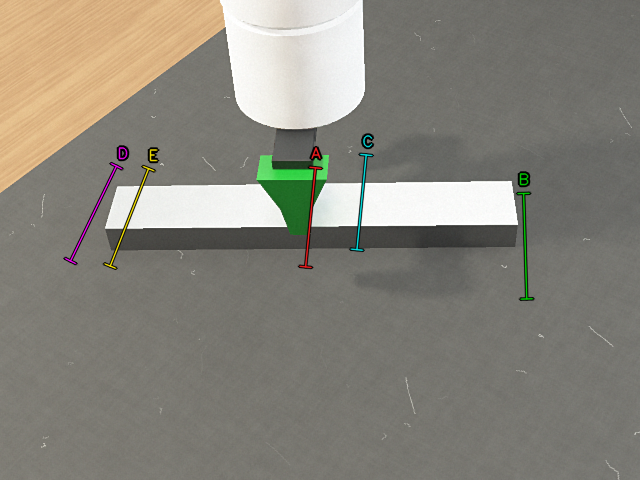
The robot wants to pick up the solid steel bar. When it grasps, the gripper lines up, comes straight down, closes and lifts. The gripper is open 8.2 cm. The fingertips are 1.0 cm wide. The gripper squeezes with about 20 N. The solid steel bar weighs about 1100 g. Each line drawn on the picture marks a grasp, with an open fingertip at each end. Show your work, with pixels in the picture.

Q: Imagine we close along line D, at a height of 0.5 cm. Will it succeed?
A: Open fingertips: [70, 260] and [116, 166]
Way in: clear.
Between the pads: nothing. They close 0.8 cm to the side of it.
Answer: No
